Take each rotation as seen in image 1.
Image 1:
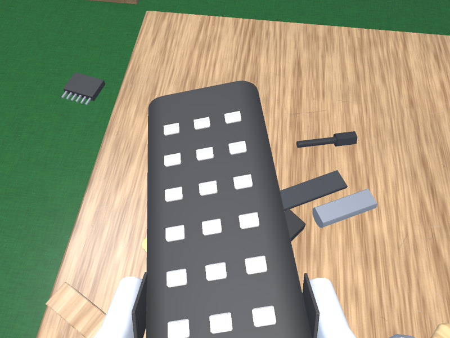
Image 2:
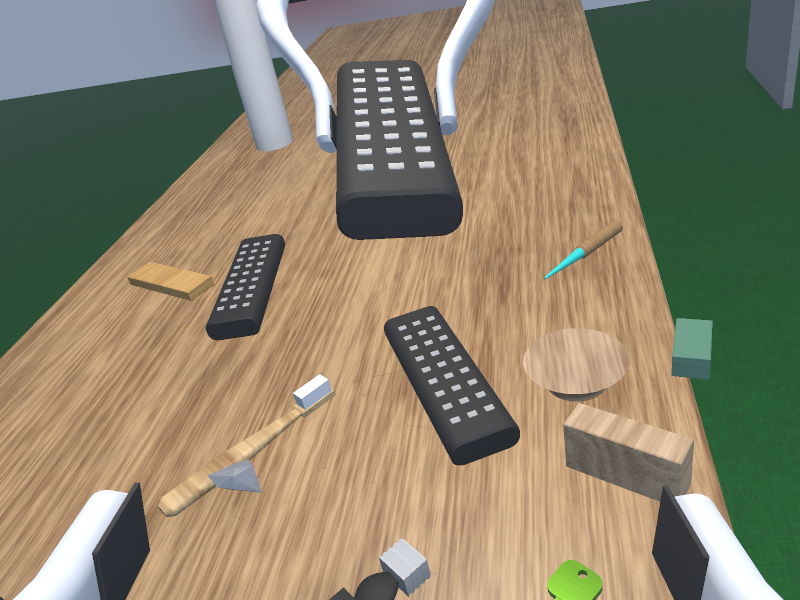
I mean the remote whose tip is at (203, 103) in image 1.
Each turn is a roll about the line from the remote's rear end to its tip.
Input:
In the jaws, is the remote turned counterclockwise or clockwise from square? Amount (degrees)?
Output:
counterclockwise, 10°

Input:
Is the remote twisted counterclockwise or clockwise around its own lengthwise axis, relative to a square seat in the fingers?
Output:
counterclockwise
